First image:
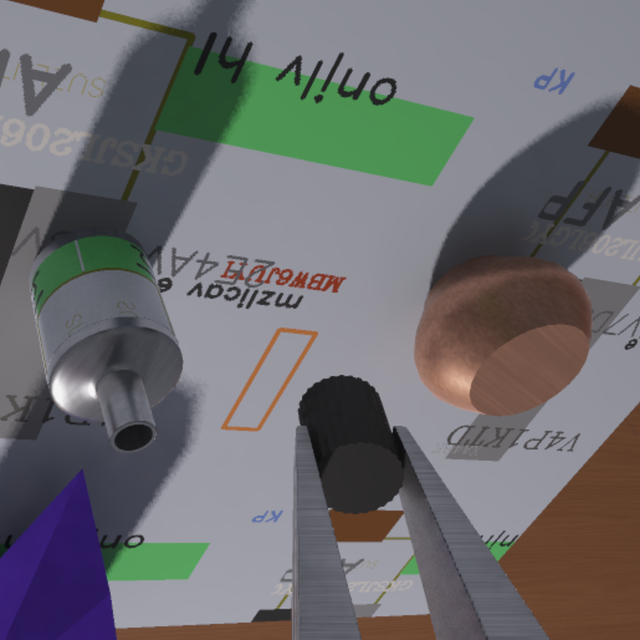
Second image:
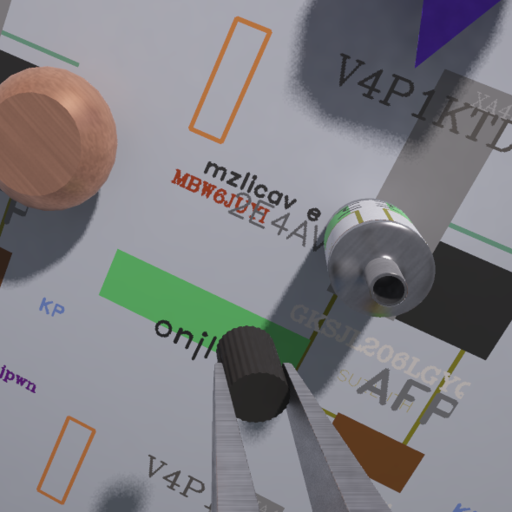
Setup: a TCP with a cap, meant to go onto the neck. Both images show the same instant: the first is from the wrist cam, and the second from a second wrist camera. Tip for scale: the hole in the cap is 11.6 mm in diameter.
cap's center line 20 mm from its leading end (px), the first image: [357, 478]
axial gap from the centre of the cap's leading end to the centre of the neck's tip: 16.2 mm
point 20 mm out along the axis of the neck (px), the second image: [399, 315]
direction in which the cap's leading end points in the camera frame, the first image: [0.00, -0.42, 0.91]
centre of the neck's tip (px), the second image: [388, 289]
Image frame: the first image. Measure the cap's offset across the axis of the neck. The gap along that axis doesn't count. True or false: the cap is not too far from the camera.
True
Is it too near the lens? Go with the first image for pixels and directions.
Yes
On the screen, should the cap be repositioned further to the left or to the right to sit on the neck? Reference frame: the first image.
It should be repositioned further to the left.
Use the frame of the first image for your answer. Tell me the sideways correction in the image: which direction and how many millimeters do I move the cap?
Left, 43.2 mm
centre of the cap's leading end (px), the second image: [245, 349]
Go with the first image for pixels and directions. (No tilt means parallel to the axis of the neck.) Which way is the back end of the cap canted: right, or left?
It's canted left.
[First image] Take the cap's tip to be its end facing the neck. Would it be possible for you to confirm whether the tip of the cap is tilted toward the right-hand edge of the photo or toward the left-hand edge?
It is tilted toward the right-hand edge.
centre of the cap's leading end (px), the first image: [339, 409]
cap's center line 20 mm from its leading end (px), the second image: [257, 397]
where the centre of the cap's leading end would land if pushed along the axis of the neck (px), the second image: [249, 327]
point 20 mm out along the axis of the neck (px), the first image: [154, 515]
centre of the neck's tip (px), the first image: [133, 437]
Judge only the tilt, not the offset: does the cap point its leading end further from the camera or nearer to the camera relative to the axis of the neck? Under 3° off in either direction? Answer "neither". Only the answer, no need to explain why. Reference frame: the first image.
further
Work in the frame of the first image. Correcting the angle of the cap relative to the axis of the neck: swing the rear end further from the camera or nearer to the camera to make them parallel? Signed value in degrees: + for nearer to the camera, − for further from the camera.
-15.9
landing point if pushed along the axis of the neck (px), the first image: [310, 352]
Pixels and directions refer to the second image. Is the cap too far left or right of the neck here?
left
